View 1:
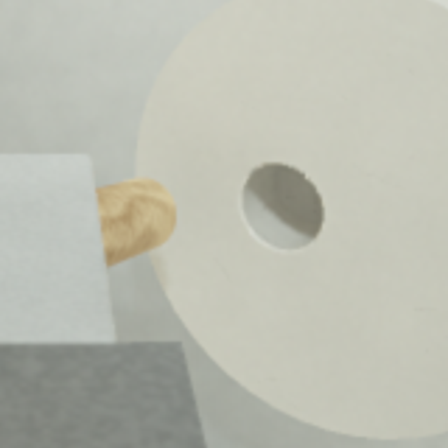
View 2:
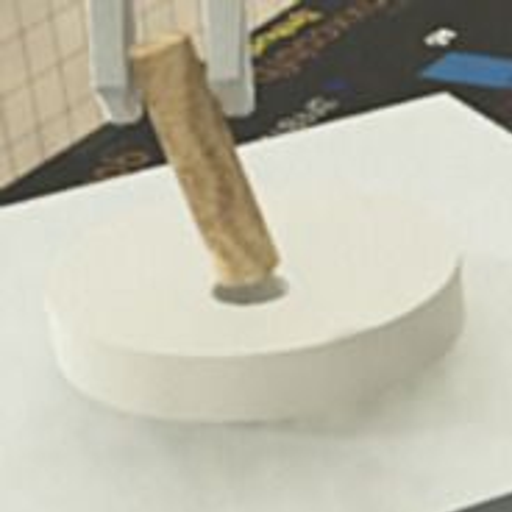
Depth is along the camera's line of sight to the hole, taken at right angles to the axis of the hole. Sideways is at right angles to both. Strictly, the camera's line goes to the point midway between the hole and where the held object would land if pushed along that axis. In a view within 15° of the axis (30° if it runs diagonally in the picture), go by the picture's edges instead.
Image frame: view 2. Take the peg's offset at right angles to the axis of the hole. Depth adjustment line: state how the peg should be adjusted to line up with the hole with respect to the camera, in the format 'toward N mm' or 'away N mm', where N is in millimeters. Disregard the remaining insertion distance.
away 17.3 mm

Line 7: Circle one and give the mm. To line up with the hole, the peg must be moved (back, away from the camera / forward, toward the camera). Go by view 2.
Back, away from the camera, 17.3 mm

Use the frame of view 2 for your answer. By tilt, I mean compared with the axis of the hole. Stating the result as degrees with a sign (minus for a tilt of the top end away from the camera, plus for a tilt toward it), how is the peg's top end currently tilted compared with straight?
-10°

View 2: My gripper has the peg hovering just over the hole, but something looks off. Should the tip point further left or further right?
Further left.

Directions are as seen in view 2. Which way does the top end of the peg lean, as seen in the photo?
Left
